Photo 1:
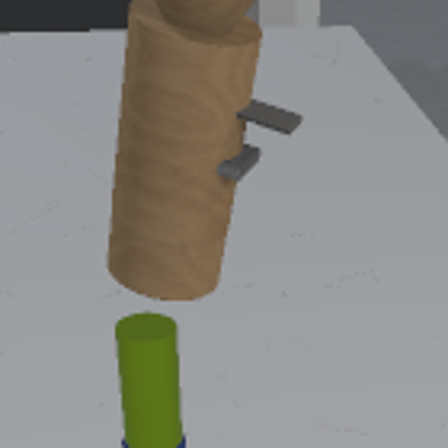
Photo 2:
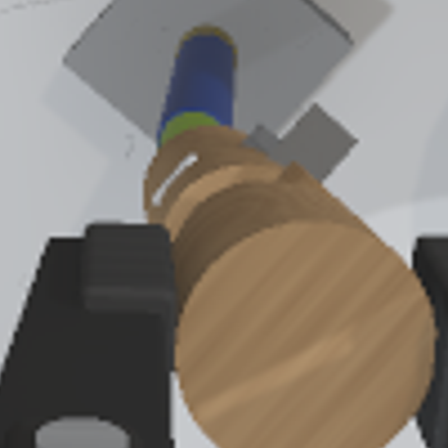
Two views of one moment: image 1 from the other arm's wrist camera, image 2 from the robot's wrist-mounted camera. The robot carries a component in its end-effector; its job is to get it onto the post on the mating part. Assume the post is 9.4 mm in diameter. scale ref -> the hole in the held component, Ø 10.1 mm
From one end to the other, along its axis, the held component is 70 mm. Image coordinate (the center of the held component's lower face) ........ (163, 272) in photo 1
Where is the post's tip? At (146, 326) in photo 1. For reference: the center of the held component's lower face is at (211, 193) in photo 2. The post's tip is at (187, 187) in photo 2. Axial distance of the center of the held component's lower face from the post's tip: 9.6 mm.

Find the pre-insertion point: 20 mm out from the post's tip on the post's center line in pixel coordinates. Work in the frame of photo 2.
(179, 239)

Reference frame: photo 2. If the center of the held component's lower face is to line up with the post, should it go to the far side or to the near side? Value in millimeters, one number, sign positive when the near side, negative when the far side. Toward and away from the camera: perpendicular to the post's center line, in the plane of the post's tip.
-2.5

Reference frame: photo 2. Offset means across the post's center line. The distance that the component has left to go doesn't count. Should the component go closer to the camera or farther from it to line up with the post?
Farther

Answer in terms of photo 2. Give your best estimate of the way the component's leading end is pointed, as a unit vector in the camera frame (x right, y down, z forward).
[0.02, -0.15, 0.99]

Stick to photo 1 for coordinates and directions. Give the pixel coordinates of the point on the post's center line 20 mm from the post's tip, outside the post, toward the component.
(136, 194)

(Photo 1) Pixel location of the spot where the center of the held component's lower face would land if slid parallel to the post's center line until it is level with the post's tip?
(166, 333)

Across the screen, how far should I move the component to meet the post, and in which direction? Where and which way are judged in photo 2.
3.0 mm to the left

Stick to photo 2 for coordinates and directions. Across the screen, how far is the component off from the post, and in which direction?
3.0 mm to the right

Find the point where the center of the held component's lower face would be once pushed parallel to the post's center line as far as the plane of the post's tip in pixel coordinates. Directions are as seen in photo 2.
(213, 170)

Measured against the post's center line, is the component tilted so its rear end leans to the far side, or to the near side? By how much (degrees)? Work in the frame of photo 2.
near side, 8.8°

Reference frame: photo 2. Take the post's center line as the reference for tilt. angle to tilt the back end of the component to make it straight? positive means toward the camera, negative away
-8.8°

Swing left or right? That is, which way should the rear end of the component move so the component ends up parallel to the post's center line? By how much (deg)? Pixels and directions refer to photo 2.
left, 6.1°

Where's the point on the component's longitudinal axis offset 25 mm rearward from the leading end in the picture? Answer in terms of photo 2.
(235, 233)

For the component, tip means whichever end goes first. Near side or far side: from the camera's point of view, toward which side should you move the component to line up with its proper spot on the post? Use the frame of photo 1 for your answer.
Far side

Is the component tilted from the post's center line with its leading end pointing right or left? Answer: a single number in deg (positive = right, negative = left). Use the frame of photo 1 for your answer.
-9.7

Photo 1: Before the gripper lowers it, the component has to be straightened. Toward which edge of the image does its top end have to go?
Left
